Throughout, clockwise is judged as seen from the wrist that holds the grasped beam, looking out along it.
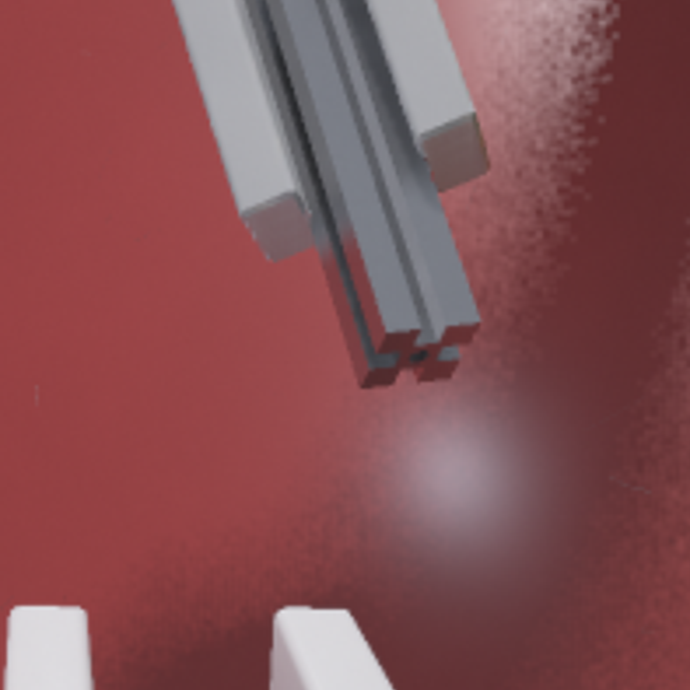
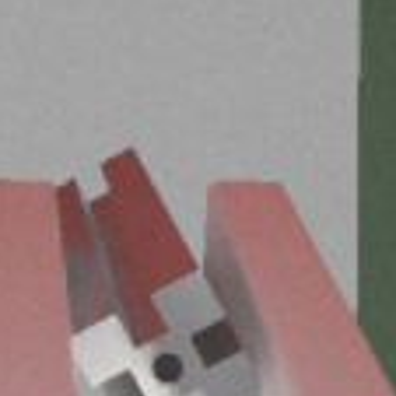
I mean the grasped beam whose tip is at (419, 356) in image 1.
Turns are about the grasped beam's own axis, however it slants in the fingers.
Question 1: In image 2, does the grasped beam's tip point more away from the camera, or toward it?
Away
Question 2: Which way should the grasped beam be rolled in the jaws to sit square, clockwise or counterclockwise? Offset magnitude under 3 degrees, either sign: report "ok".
Clockwise
